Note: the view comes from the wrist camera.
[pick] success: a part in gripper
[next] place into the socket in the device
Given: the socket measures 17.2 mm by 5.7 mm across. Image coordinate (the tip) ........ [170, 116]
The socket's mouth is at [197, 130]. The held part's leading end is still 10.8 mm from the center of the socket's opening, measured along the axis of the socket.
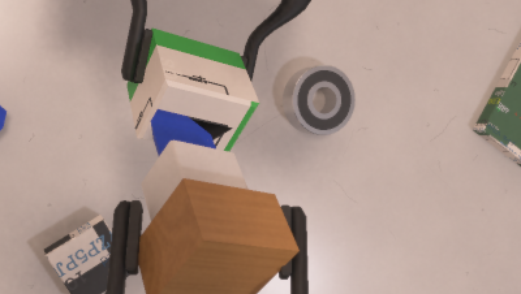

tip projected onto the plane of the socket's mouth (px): [162, 87]
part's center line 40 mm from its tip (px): [218, 260]
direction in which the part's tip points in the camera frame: [-0.29, -0.75, 0.60]

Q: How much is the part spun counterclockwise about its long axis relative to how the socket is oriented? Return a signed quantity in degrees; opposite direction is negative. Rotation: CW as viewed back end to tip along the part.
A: -5

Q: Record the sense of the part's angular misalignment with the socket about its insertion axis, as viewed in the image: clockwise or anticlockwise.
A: clockwise
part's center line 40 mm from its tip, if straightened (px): [205, 254]
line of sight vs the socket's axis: 43°

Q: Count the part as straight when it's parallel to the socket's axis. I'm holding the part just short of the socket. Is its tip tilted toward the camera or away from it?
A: Toward the camera.

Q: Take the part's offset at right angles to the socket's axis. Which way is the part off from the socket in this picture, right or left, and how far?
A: Left, 6 mm

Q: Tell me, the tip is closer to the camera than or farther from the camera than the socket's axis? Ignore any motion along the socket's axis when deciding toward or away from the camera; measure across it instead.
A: closer

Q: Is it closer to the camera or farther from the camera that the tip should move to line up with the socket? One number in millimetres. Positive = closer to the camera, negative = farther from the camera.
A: -17
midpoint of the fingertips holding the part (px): [211, 206]

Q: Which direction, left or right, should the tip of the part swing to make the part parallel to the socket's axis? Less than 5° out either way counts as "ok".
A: ok

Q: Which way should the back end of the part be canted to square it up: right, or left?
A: It should be canted left.
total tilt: 5°
